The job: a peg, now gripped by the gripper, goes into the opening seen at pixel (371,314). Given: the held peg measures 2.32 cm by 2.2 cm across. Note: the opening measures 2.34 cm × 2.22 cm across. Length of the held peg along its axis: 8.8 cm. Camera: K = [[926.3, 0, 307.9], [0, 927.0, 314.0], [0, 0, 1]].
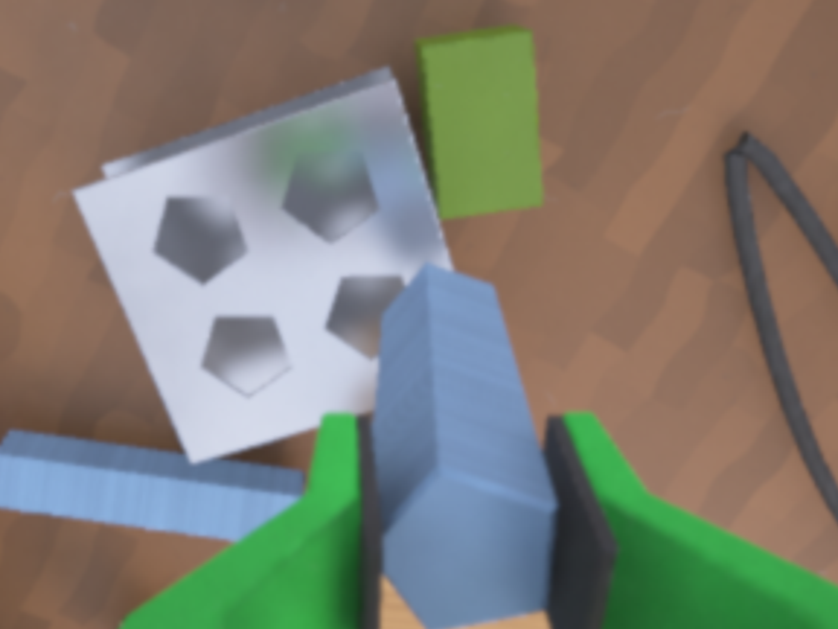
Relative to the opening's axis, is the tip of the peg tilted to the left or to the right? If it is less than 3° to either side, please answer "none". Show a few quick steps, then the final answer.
Tip at (441, 315)
50 mm back along its center line: (452, 419)
If it were straight, that would be at (474, 428)
The difference has a component of 20.3 px to the left
At about 6.5 px/mm, that's 20.3 / 6.5 = 3.1 mm
Its back end leans asin(3.1 / 50) = 4° that way, so its tip points to the right
=> right
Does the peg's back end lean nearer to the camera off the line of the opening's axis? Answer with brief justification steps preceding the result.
Tip at (441, 315)
50 mm back along its center line: (452, 419)
If it were straight, that would be at (474, 428)
The difference has a component of 11.5 px nearer to the camera
At about 5.76 px/mm, that's 11.5 / 5.76 = 2.0 mm
Its back end leans asin(2.0 / 50) = 2° that way, so its tip points further from the camera
=> yes
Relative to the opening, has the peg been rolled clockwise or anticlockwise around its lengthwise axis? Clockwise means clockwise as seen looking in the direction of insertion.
clockwise
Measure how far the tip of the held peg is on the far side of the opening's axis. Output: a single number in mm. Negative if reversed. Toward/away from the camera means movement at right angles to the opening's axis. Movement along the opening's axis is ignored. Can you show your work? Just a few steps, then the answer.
Tip at (441, 315), opening at (371, 314)
Gap along the axis ≈ 32.2 mm
Pushed straight in, it lands at (428, 268)
Its miss has a component of 35.4 px nearer to the camera
Scale that way ≈ 3.92 px/mm
Offset = 35.4 / 3.92 = 9.0 mm
=> -9.0
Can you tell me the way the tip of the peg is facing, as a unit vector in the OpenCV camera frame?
[0.10, -0.32, 0.94]
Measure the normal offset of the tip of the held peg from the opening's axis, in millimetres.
17.8
